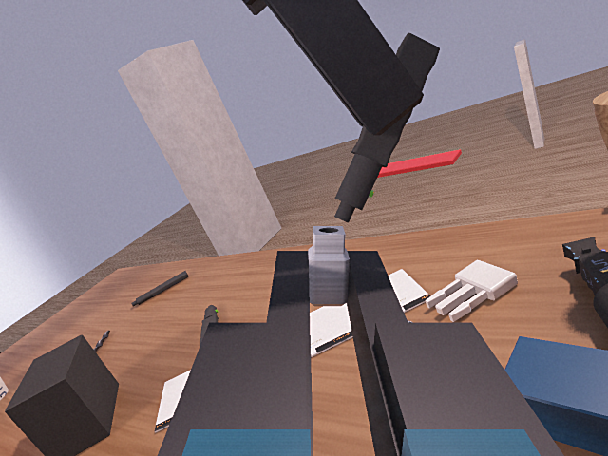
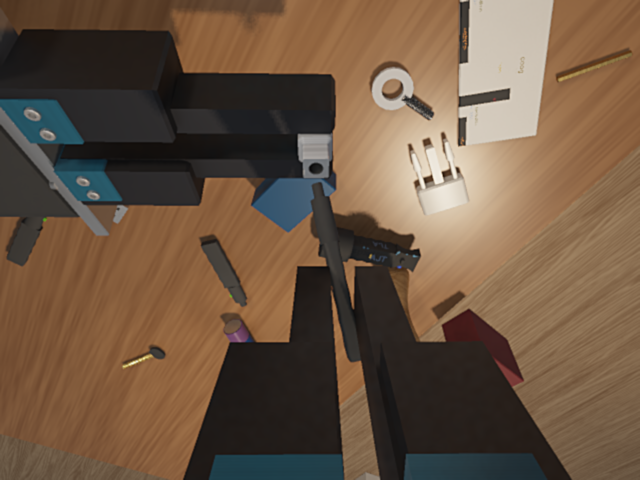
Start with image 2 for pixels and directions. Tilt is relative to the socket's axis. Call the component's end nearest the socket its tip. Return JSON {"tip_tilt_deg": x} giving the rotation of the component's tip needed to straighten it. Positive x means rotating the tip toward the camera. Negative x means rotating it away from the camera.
{"tip_tilt_deg": -25}
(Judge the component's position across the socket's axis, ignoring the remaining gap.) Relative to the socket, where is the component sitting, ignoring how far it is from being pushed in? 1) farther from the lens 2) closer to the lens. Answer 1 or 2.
1
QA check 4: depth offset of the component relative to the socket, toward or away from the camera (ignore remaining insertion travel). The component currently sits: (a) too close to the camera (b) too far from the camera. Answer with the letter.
b
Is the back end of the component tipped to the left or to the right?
right
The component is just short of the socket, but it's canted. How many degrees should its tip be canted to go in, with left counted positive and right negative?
-11°
